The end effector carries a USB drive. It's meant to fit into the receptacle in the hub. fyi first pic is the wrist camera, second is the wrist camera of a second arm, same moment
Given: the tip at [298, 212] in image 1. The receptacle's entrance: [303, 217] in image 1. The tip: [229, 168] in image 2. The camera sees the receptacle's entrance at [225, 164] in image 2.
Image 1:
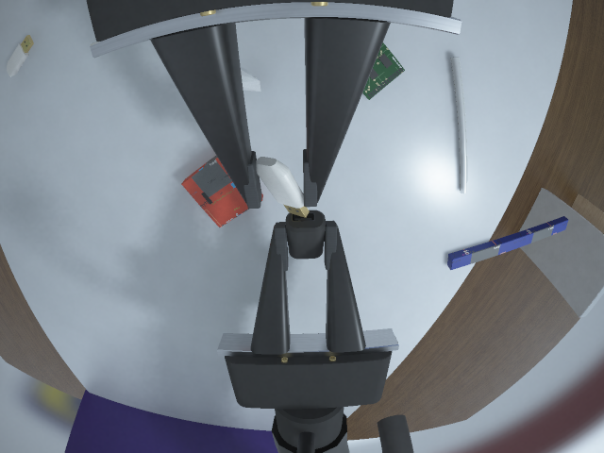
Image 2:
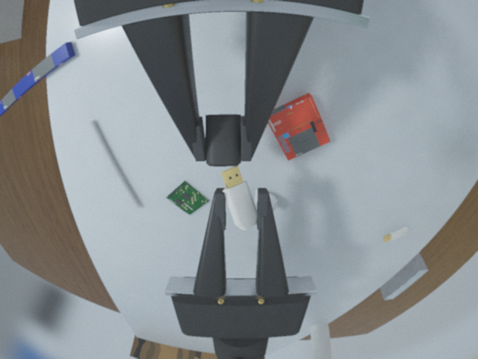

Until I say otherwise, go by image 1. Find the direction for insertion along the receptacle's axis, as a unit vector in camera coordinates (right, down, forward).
[0.02, 0.58, 0.82]
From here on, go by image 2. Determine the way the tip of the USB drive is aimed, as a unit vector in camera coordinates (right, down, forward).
[-0.32, -0.94, -0.15]
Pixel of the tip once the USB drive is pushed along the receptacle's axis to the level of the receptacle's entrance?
[229, 164]
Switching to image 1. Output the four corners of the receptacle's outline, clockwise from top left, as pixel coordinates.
[292, 213], [313, 213], [314, 220], [292, 220]
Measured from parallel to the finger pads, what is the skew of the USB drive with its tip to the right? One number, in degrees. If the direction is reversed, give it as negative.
19
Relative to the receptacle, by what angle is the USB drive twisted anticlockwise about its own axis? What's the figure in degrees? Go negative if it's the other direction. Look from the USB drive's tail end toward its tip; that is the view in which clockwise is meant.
-31
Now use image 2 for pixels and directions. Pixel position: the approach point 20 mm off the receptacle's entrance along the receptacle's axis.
[226, 193]
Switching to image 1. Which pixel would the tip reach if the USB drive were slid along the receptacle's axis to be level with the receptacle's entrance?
[299, 215]
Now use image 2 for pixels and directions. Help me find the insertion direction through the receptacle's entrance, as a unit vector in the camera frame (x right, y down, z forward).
[0.00, -0.97, -0.22]
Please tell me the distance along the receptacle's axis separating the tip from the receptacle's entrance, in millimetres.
3.0
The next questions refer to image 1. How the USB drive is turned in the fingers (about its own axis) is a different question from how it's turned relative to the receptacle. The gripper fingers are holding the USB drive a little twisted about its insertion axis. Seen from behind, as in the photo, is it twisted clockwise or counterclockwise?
Clockwise
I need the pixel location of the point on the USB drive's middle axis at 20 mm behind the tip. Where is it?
[285, 191]
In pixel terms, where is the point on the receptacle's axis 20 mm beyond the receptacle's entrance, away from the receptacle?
[302, 193]
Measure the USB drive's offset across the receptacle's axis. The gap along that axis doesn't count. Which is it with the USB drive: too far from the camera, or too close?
Too far from the camera, 1.3 mm.
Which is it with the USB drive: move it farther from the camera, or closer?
Move it closer to the camera, 1.3 mm.
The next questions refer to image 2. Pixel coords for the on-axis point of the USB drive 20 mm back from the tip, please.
[238, 196]
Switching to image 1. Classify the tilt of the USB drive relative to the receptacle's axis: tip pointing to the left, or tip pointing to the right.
right
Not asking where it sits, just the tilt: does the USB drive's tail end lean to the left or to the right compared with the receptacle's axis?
left
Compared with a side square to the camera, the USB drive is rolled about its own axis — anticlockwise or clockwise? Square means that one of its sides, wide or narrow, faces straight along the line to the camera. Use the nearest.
anticlockwise
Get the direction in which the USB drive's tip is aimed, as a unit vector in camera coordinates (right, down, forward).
[0.33, 0.49, 0.81]
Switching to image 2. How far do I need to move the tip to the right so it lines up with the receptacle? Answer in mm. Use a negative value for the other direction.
-2.5
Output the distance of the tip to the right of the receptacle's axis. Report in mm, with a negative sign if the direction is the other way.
2.5
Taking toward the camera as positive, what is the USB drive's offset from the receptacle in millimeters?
-1.1 mm
